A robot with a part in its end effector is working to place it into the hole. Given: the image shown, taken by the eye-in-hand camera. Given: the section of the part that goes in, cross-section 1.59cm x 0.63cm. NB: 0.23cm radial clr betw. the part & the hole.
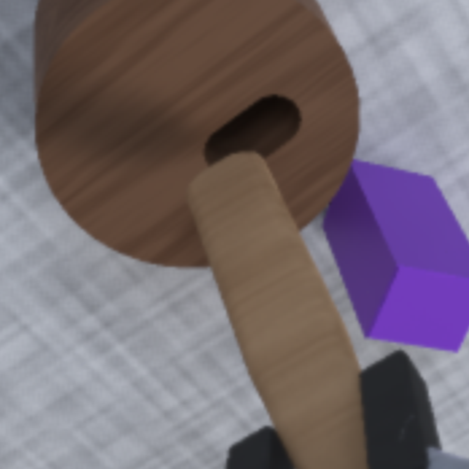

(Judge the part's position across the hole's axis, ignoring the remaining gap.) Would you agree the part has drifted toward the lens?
No
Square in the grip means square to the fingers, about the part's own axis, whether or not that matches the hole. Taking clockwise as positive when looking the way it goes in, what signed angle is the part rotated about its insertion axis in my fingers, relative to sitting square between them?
4°
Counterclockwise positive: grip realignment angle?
+4°
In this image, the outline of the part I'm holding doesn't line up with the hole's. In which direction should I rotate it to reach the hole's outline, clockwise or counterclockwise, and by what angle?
Counterclockwise, 9°.
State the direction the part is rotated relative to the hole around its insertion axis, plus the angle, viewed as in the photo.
clockwise, 9°
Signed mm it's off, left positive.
7.5 mm
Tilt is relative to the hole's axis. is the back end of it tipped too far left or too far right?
right
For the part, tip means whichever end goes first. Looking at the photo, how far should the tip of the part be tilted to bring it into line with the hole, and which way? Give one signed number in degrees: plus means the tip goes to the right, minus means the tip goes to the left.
4°
